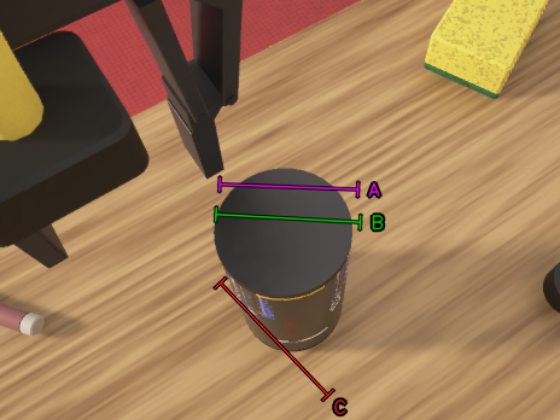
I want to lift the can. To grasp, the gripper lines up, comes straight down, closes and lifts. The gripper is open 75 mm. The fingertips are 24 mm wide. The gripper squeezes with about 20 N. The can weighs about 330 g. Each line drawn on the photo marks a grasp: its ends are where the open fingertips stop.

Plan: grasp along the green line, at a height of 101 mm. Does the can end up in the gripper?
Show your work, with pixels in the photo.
Open fingertips: [216, 214] and [360, 222]
Way in: clear.
The fingers overlap it by 21 mm from their tips.
Width at the pads: 65 mm
Once gripped, the pads press on it about 5° from head-on.
Weight: about 330 g
Center of mass: [288, 271], 15 mm horizontally from the middle of where it's gripped
The pads can hold that.
Answer: Yes
